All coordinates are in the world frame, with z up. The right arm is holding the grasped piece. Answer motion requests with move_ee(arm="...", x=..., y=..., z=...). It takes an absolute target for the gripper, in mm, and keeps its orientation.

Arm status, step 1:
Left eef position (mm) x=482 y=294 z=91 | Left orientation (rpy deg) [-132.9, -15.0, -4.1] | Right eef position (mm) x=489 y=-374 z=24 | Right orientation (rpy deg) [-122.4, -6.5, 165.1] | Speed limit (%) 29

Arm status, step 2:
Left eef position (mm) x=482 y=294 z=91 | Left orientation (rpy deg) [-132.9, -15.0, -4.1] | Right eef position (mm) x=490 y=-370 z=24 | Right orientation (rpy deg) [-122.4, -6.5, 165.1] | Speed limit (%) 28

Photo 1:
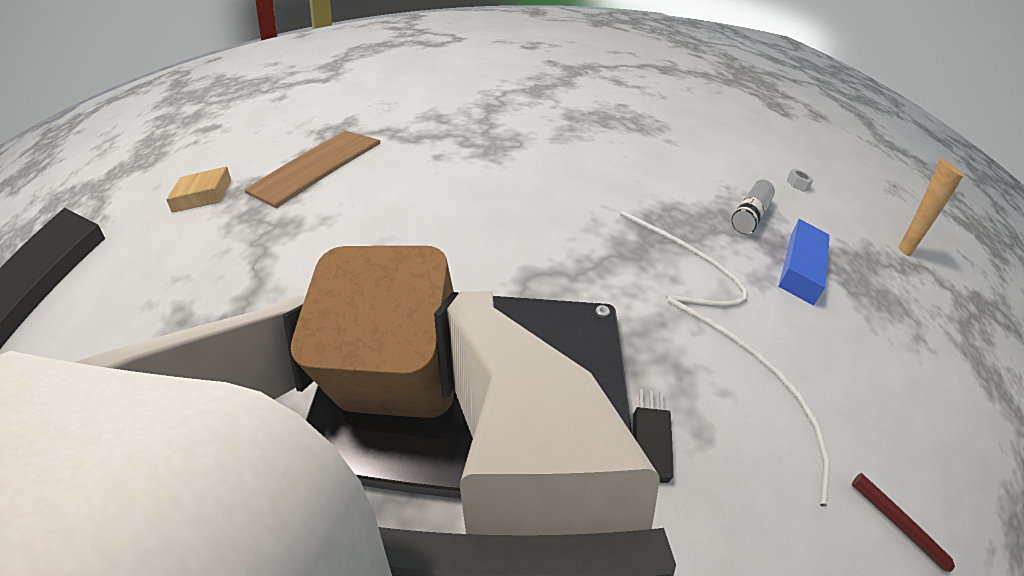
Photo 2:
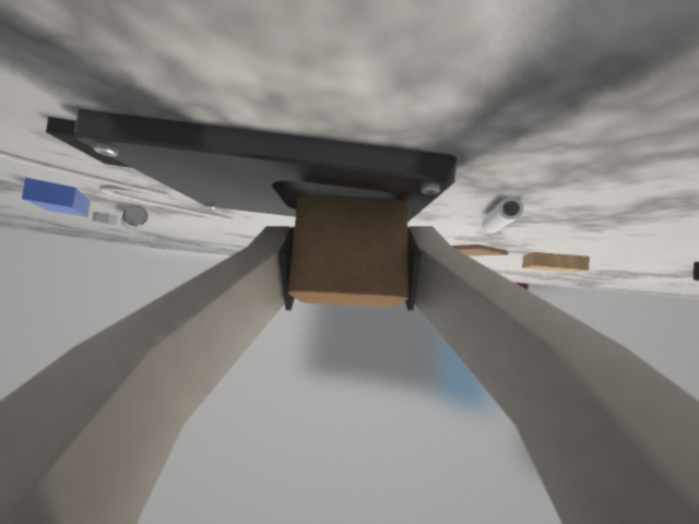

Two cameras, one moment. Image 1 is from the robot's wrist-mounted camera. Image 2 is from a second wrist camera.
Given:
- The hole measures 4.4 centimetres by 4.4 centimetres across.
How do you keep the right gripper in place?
move_ee(arm="right", x=490, y=-370, z=24)
